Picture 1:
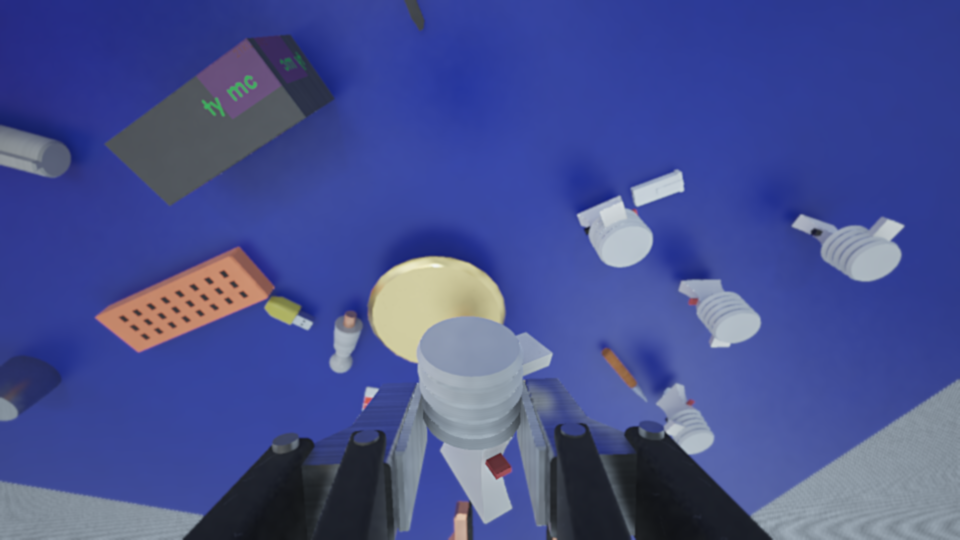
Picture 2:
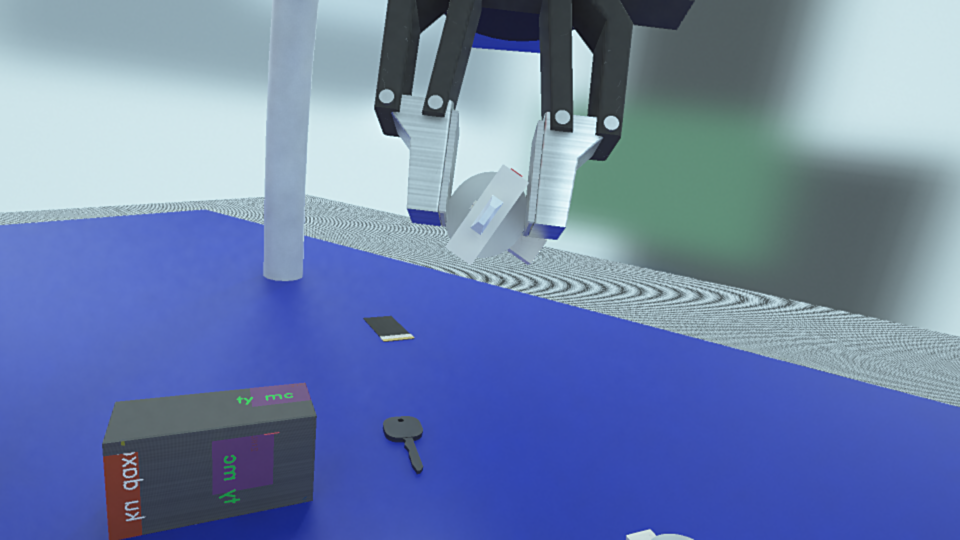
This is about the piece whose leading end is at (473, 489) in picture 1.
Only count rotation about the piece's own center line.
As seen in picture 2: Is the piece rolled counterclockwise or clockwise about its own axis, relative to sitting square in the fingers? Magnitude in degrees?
Clockwise, 28 degrees

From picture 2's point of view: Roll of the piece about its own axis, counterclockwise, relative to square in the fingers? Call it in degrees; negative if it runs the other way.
-28

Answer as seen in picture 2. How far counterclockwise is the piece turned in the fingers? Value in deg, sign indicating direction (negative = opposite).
-28

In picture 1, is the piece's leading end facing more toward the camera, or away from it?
Away
